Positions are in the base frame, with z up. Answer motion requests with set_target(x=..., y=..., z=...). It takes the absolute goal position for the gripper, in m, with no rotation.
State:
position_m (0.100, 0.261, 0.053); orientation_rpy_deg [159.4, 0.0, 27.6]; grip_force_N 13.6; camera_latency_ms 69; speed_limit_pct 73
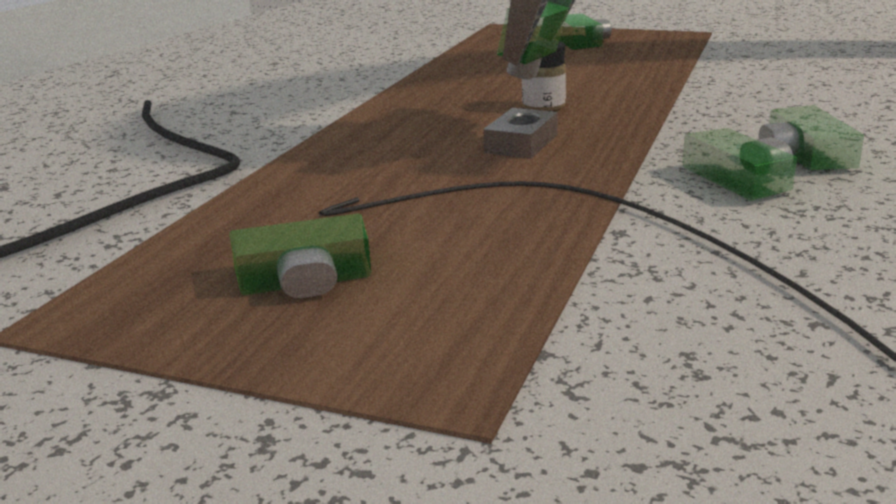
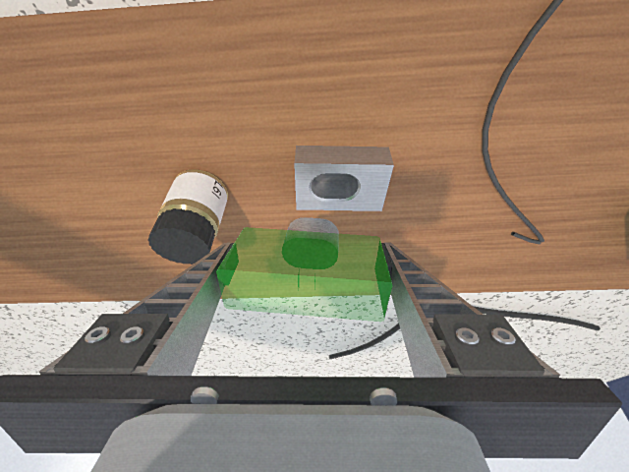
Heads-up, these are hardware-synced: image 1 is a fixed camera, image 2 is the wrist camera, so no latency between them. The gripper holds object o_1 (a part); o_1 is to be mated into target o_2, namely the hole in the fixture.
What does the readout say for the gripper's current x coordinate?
0.100

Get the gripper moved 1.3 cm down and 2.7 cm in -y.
set_target(x=0.100, y=0.234, z=0.040)

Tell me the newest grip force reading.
13.6 N
